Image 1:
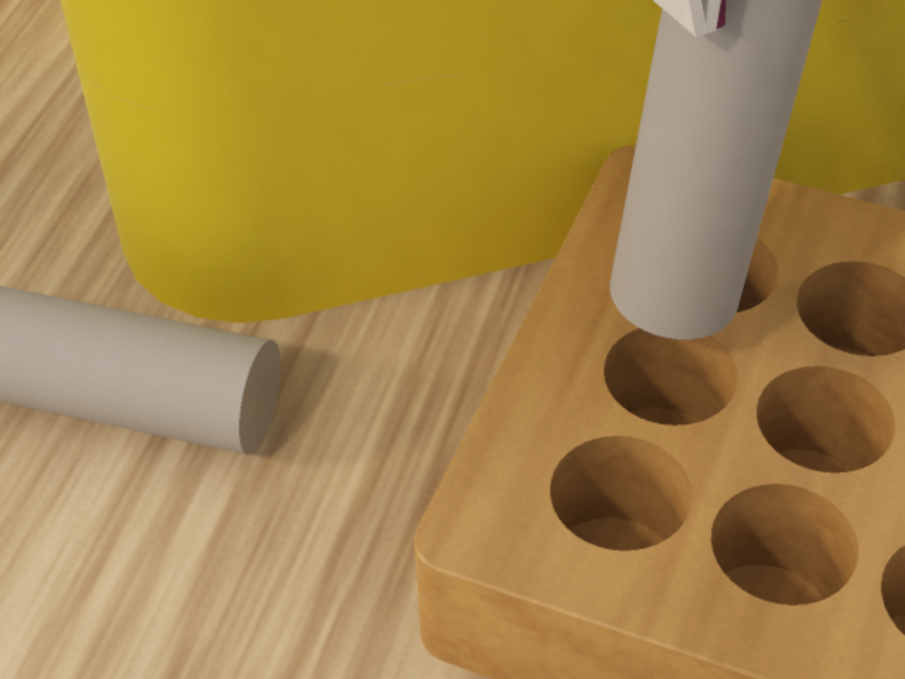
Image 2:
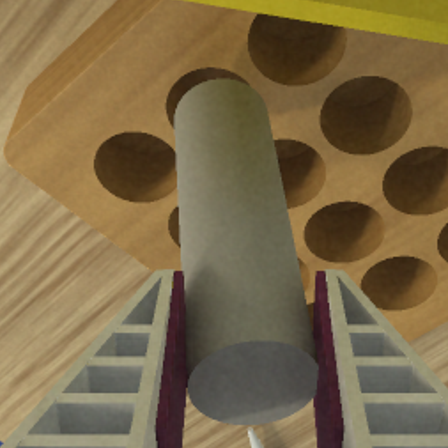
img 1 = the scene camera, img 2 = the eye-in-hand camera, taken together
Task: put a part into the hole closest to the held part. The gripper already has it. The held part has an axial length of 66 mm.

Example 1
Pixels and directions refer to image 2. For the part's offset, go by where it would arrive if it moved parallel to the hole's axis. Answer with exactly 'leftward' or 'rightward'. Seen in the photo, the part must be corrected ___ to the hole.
leftward
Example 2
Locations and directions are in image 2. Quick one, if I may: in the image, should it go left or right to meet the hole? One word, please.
left
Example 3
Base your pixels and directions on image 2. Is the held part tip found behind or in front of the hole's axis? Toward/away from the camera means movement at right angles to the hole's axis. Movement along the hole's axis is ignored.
in front
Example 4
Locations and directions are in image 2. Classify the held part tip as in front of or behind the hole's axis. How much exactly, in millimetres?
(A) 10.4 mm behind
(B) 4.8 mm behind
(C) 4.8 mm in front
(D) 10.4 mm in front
C
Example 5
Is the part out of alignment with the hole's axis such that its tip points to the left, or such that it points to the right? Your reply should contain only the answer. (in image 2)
left
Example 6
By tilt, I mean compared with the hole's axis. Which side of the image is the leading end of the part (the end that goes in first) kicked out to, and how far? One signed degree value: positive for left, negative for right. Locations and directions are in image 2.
5°
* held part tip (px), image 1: (674, 292)
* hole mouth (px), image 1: (670, 373)
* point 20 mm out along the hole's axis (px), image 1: (682, 278)
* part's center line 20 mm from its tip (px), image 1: (698, 185)
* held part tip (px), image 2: (221, 120)
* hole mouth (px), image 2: (212, 109)
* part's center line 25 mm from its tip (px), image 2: (231, 200)
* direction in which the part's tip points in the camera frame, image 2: [-0.09, -0.69, 0.71]
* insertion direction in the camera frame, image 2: [0.00, -0.70, 0.72]
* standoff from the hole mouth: 11.5 mm
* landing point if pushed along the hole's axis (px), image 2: (222, 89)
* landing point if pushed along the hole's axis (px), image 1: (667, 346)
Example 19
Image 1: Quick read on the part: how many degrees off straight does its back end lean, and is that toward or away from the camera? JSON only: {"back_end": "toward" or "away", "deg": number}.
{"back_end": "away", "deg": 3}
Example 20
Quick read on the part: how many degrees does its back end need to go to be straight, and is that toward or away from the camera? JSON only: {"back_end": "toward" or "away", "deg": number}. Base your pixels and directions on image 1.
{"back_end": "toward", "deg": 3}
